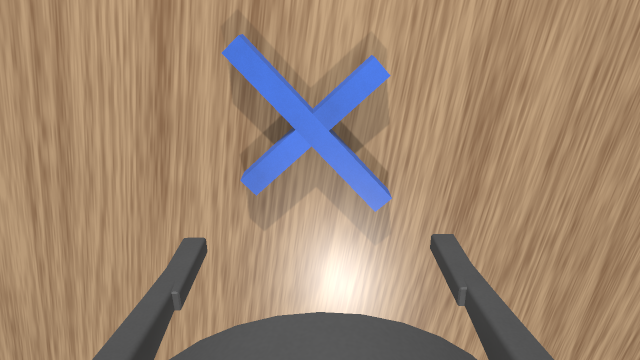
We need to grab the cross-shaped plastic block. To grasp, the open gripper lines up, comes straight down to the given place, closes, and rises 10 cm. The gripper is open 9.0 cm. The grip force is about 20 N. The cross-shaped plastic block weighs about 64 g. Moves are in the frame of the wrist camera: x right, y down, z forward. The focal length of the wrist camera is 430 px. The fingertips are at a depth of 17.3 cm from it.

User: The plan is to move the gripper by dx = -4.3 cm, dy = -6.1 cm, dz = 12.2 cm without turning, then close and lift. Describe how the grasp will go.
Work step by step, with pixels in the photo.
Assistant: Open fingertips: (191, 128) and (322, 127)
Their height above the table: 1.1 cm
Way in: a finger hits the cross-shaped plastic block at (323, 125).
Answer: A finger hits the cross-shaped plastic block on the way in.
